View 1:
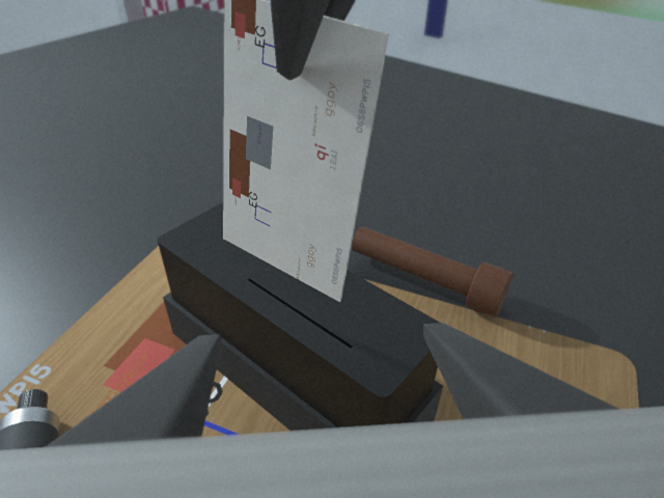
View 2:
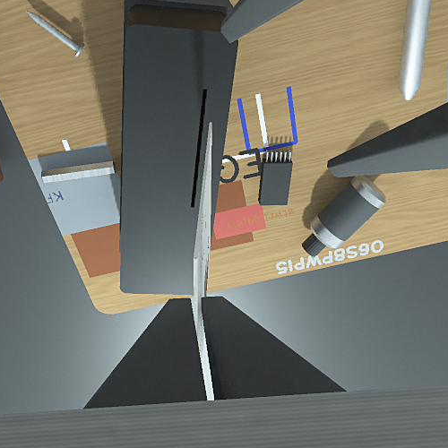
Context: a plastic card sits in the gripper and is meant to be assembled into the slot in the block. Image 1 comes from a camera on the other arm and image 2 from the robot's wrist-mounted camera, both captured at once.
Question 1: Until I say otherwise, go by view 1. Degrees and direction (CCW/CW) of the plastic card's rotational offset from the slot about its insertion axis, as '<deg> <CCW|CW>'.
6 CCW
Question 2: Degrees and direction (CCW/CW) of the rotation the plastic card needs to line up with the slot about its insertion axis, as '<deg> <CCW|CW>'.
6 CW
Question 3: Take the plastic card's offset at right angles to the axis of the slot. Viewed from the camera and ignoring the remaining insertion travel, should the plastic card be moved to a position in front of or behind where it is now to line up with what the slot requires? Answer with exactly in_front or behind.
in_front
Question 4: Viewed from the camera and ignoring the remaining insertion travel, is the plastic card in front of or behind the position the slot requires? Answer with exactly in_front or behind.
behind
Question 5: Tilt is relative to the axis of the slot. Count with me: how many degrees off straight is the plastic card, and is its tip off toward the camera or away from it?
4 degrees, toward the camera.
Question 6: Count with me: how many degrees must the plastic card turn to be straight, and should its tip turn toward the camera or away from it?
4 degrees, away from the camera.
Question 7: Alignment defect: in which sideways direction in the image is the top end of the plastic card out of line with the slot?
Right
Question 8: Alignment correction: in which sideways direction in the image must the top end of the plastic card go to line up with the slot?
Left
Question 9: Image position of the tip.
(278, 268)
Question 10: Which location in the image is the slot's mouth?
(296, 310)
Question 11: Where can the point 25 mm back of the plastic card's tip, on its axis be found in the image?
(283, 208)
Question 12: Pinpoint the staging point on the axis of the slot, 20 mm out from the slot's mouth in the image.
(295, 272)
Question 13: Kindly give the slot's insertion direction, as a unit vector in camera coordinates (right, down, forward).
[-0.01, 0.77, 0.63]
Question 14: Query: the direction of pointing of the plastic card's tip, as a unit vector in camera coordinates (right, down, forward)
[-0.13, 0.82, 0.56]
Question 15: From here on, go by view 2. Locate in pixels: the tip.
(209, 187)
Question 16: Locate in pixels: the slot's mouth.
(198, 152)
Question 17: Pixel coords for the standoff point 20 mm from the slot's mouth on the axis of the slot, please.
(202, 174)
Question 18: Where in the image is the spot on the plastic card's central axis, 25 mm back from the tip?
(207, 220)
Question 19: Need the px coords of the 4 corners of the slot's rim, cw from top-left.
(203, 91), (206, 92), (194, 205), (191, 205)
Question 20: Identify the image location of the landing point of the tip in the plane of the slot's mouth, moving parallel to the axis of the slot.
(205, 162)
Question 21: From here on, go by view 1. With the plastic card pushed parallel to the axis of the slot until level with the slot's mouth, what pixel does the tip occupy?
(281, 309)
